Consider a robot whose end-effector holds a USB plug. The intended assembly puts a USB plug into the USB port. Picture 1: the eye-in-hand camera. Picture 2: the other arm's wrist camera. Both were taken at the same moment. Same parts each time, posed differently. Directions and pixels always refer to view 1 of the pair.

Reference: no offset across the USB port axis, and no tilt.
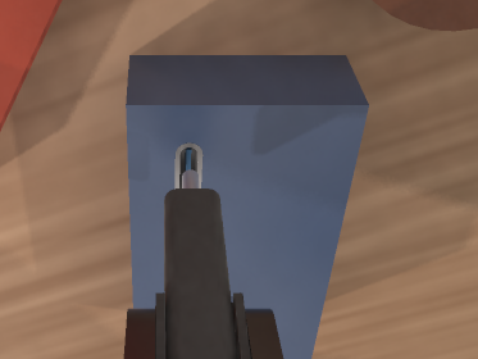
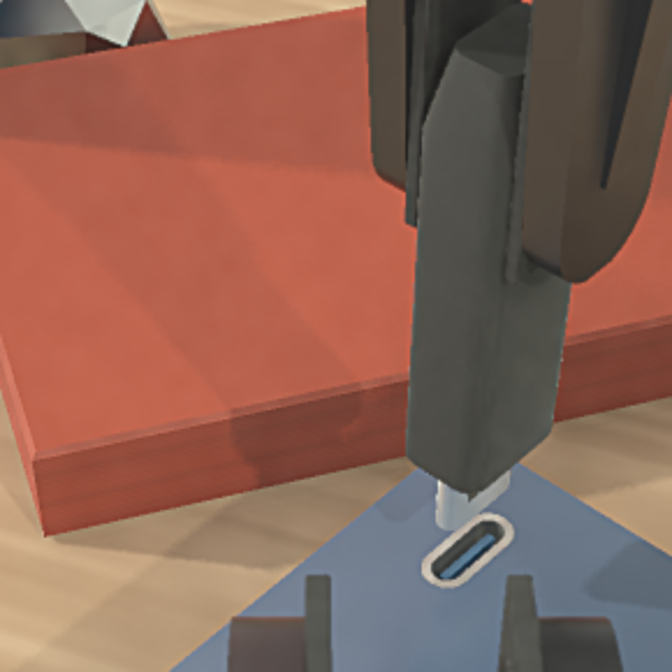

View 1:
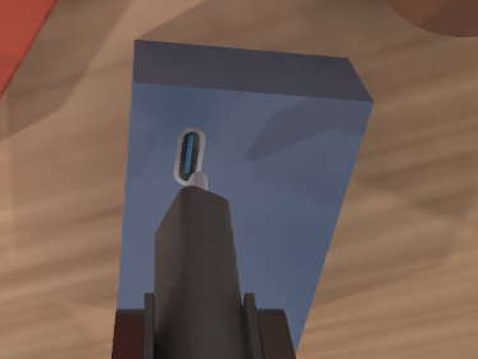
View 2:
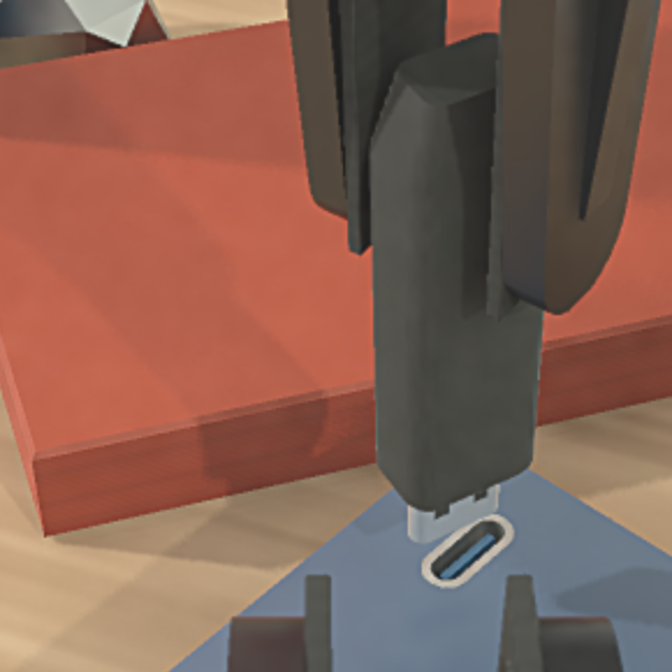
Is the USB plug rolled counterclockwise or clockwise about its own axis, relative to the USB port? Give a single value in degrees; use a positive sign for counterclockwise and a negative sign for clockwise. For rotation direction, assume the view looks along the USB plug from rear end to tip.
-20
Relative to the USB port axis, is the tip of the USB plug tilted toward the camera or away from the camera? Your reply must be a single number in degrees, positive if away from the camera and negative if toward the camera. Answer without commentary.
-3
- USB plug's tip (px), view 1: (189, 192)
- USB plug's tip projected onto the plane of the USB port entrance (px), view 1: (187, 172)

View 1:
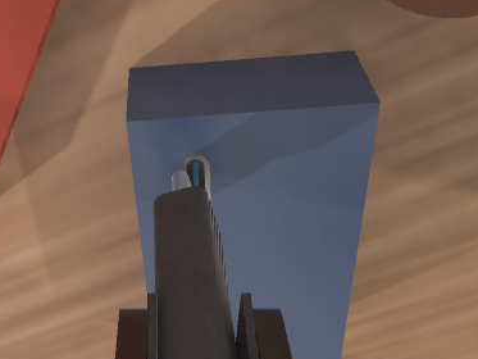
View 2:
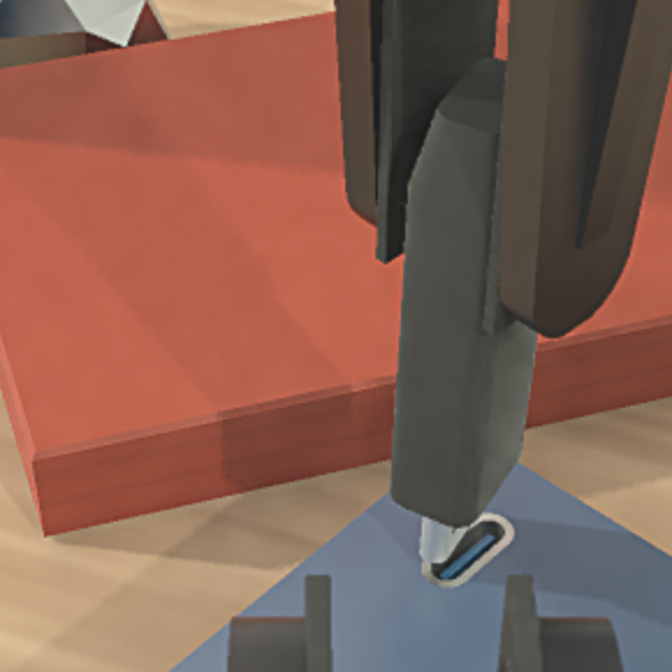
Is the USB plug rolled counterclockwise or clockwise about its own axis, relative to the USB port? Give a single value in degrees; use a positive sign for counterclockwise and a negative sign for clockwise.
13
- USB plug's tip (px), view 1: (185, 192)
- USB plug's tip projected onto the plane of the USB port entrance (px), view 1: (185, 187)
